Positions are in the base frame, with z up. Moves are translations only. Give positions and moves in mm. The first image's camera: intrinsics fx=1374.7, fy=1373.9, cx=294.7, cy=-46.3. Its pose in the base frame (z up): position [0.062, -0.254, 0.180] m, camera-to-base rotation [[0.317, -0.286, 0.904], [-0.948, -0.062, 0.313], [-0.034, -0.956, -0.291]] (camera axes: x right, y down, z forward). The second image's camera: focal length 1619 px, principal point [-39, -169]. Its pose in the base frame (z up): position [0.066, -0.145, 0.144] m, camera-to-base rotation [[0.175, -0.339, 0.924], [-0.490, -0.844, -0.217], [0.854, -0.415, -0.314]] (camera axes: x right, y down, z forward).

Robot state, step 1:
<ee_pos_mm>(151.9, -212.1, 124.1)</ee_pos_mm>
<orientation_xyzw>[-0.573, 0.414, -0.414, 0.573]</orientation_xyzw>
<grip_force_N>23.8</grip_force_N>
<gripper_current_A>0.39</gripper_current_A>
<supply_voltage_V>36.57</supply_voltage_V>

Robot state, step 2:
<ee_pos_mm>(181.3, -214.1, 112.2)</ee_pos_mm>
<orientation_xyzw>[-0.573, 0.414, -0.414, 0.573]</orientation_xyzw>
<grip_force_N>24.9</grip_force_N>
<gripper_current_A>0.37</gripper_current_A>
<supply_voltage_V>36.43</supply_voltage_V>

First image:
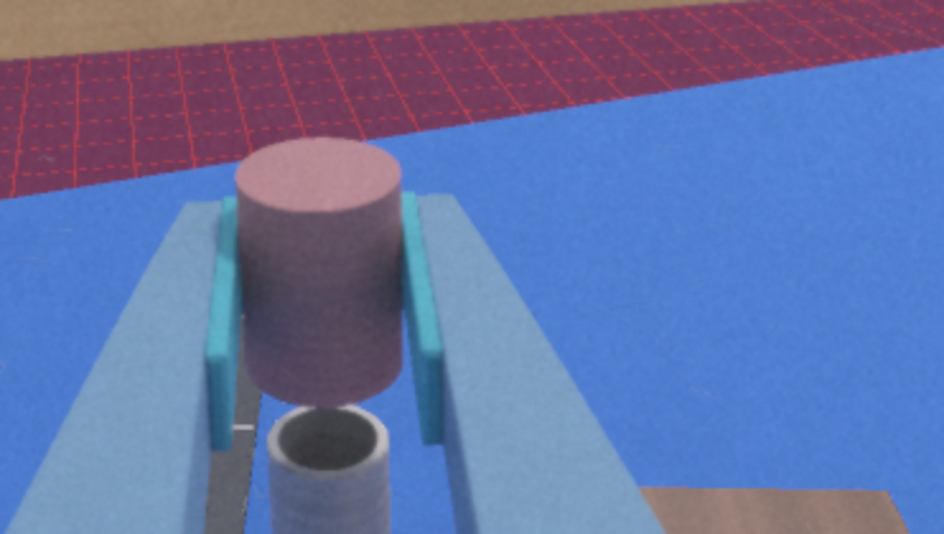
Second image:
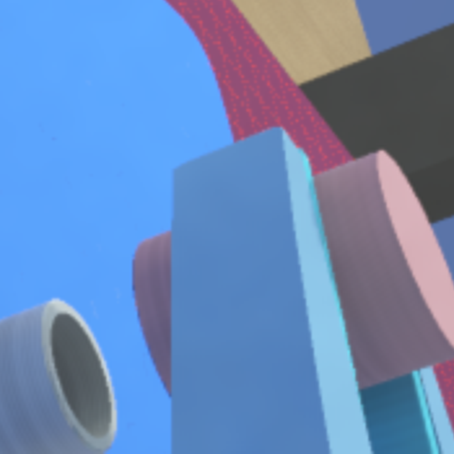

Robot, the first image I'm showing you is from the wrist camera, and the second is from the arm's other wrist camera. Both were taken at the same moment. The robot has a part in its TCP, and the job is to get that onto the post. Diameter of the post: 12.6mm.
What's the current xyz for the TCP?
(181.3, -214.1, 112.2)
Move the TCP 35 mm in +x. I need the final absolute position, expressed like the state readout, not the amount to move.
(216.3, -214.1, 112.2)
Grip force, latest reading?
24.9 N
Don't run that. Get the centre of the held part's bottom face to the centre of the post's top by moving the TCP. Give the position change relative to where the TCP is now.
(-0.1, -0.2, -8.8)
